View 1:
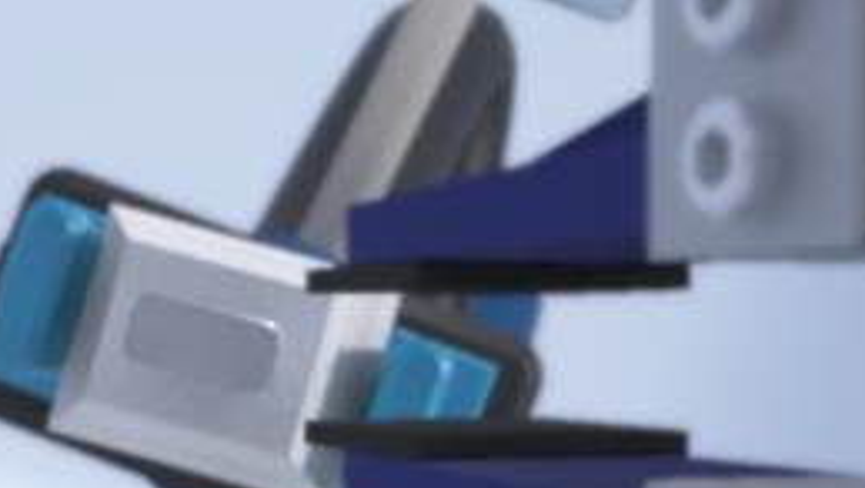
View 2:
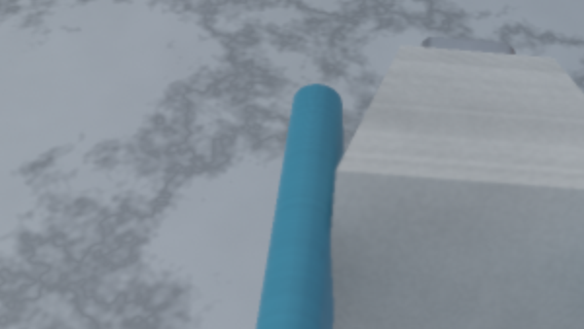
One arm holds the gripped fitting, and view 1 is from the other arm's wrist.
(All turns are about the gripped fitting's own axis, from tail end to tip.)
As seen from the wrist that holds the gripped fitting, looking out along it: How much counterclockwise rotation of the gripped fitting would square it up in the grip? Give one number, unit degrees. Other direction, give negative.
5

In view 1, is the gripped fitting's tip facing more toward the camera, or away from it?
toward
